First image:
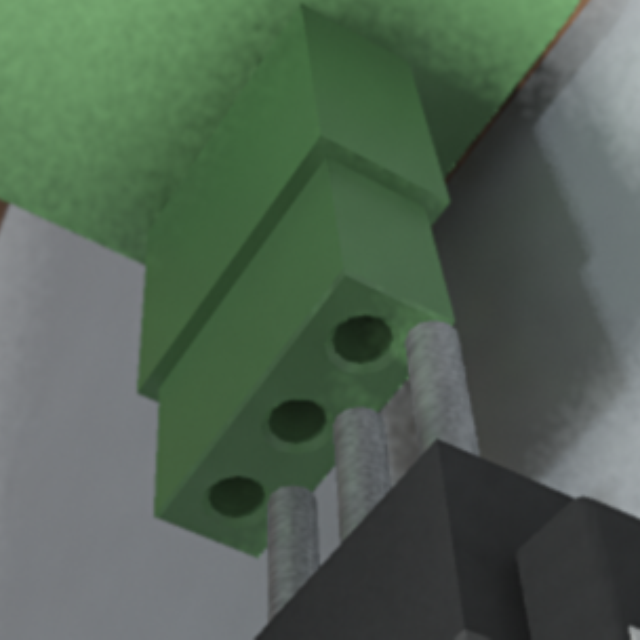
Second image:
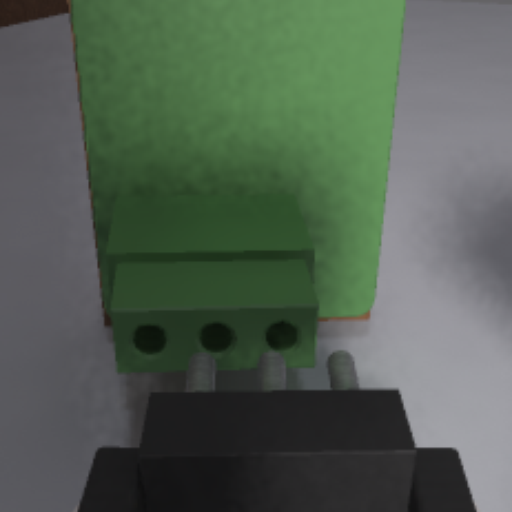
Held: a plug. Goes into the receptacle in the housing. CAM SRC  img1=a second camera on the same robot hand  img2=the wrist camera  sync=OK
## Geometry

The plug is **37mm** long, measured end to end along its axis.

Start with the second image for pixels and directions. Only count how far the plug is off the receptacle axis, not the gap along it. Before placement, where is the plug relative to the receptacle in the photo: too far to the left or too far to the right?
It's too far to the right.

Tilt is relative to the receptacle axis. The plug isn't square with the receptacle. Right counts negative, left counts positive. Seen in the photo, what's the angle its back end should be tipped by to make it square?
-4°

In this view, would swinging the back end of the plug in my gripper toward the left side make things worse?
Yes

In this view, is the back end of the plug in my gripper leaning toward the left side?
Yes

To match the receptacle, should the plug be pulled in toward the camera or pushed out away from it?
Pulled in

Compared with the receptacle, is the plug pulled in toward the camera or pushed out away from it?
Pushed out

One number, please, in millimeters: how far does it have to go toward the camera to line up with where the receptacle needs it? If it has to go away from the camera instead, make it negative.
+1.4 mm
